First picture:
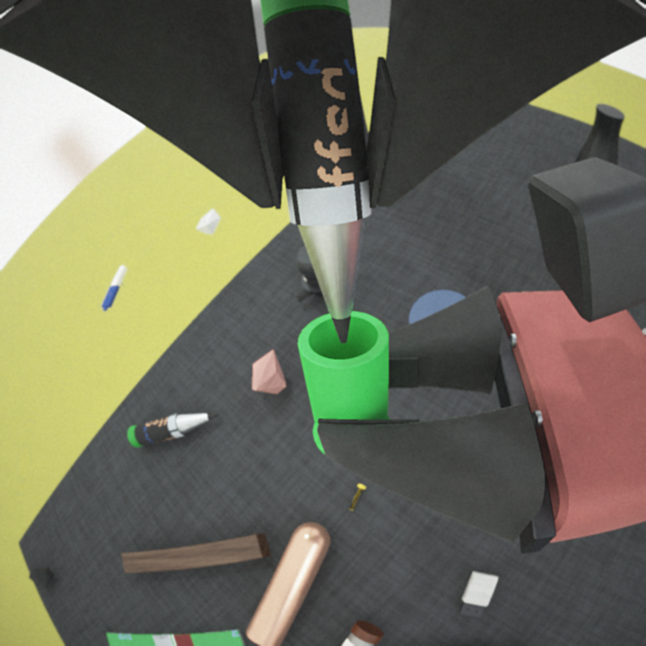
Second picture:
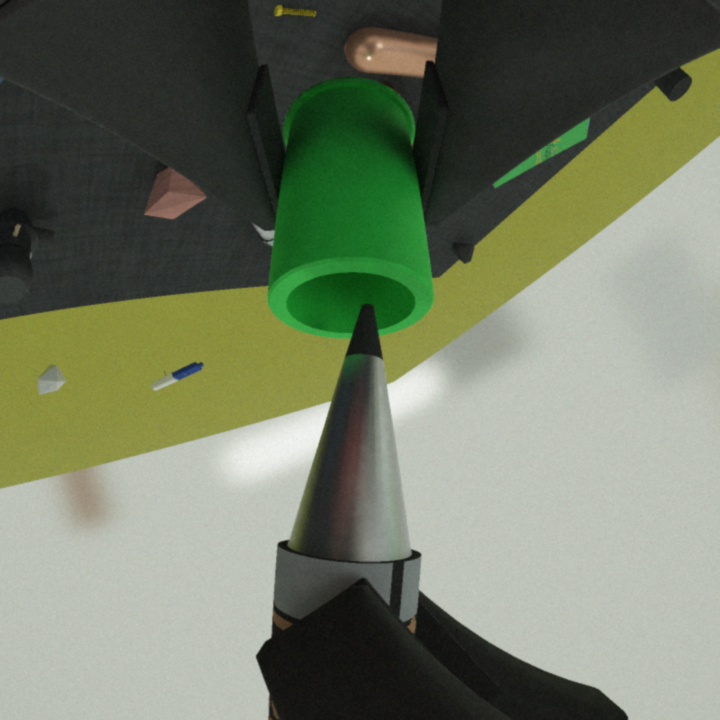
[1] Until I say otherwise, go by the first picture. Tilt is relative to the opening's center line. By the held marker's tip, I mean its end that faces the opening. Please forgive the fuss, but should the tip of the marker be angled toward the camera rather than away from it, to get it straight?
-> No

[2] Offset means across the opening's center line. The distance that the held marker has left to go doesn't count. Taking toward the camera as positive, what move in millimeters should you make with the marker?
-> -3 mm
